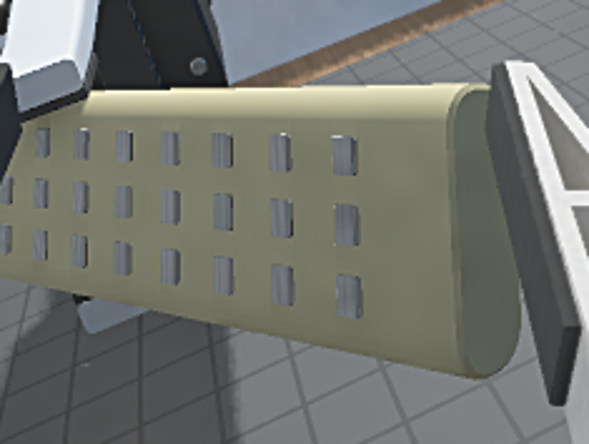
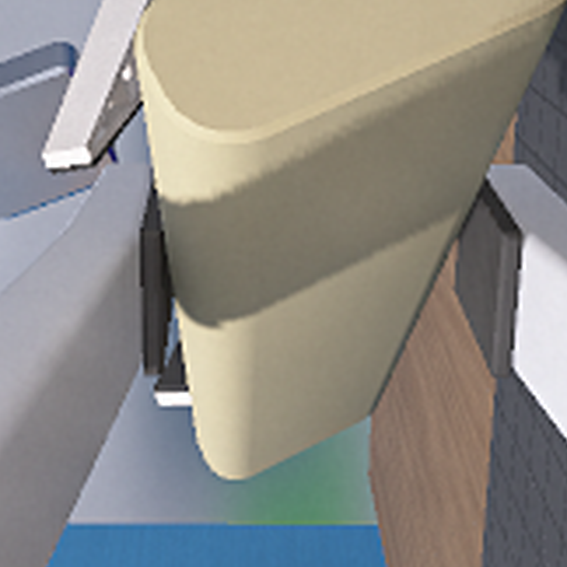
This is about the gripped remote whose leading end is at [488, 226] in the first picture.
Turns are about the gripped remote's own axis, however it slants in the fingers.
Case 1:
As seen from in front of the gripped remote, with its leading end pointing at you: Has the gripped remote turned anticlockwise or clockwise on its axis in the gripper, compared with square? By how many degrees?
clockwise, 26 degrees

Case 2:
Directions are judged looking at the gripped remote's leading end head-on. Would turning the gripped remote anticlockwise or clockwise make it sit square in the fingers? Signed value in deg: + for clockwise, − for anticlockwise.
-26

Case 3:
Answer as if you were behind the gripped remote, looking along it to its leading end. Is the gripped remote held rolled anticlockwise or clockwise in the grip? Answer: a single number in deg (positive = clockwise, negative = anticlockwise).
-26

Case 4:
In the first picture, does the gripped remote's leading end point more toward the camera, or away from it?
toward

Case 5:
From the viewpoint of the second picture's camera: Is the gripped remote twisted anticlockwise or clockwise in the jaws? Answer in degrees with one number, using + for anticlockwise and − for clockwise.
26
